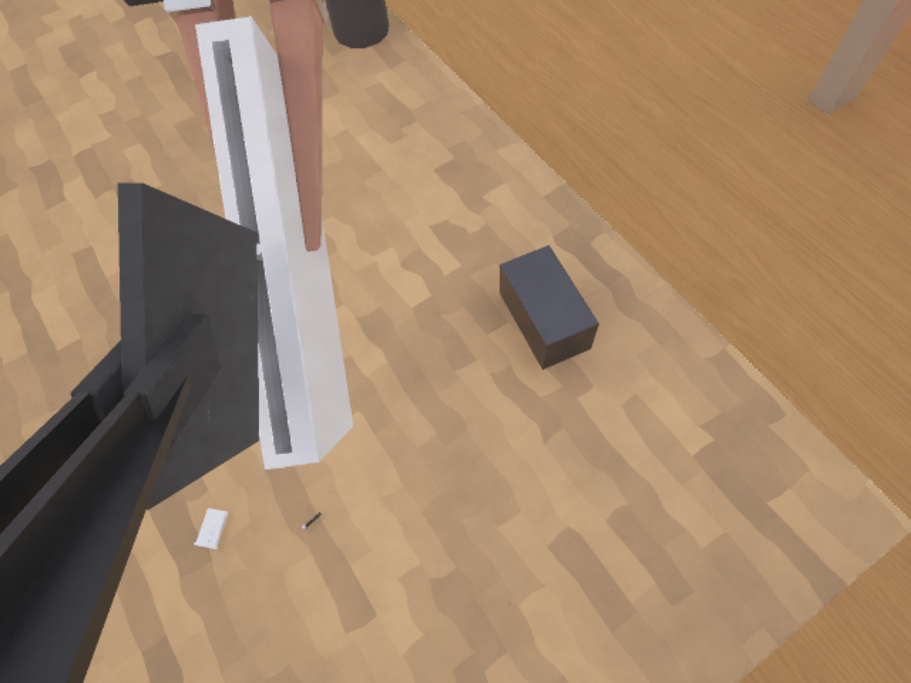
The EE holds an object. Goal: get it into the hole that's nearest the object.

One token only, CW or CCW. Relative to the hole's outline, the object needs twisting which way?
CCW
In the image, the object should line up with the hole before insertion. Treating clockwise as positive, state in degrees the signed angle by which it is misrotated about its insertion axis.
+8°
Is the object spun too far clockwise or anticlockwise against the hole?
clockwise
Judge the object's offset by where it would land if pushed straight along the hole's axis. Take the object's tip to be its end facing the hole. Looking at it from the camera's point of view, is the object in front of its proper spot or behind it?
behind
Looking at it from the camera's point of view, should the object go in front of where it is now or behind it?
front
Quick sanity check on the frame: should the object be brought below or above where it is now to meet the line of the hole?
Below
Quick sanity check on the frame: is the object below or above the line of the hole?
Above
